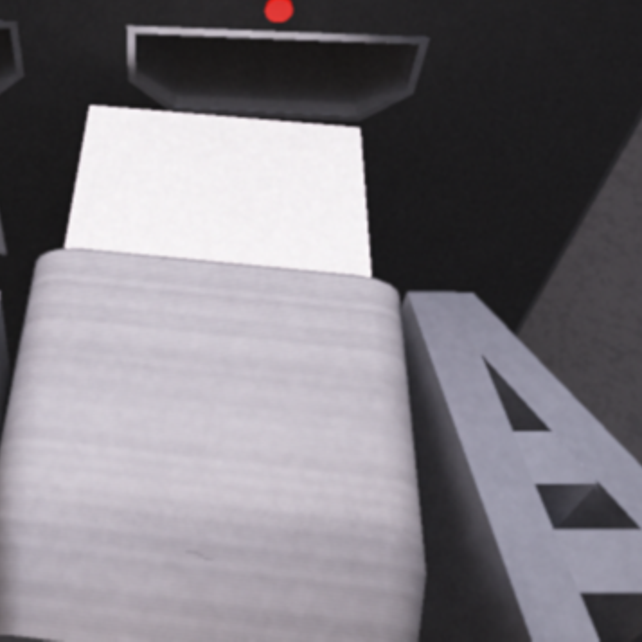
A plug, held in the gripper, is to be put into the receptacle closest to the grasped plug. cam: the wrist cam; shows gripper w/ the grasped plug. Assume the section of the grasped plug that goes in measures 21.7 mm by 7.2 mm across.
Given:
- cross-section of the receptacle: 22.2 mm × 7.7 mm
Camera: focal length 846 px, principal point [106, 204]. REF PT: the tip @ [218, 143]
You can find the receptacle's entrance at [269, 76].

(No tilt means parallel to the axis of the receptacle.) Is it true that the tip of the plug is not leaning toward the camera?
No

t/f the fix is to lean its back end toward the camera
true

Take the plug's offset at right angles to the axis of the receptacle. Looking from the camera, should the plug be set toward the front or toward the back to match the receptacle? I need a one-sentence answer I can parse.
It should be set toward the front.

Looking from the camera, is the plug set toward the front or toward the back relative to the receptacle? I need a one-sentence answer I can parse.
It is set toward the back.

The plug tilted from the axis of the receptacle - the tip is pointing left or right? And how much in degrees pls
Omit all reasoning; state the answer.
1° right

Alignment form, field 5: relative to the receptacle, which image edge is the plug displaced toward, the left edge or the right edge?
Left edge

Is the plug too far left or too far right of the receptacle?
left

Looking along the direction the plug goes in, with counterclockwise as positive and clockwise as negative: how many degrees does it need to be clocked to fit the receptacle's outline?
2°

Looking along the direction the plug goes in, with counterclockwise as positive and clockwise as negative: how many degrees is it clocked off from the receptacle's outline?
-2°
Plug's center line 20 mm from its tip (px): [207, 358]
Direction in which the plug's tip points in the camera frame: [0.12, -0.80, 0.58]
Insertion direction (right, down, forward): [0.12, -0.74, 0.67]
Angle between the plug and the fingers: 11°
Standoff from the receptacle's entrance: 3 mm
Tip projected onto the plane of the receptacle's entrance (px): [219, 118]
